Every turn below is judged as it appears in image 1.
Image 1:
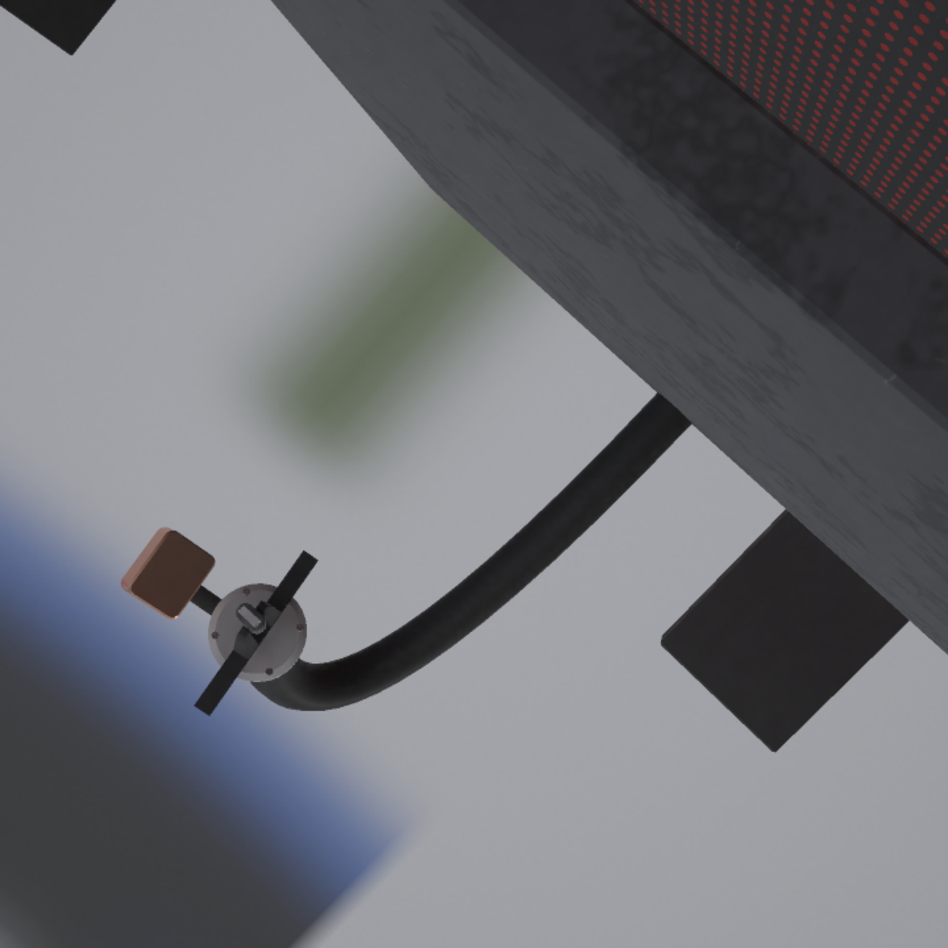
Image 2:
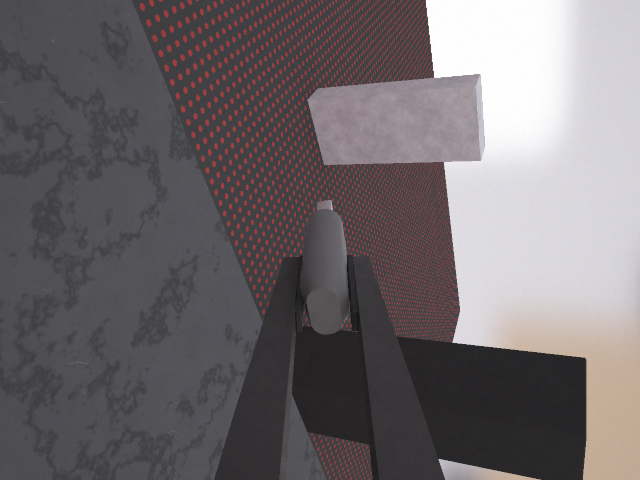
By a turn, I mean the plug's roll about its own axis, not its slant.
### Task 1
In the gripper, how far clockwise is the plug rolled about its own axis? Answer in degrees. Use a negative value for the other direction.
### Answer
9
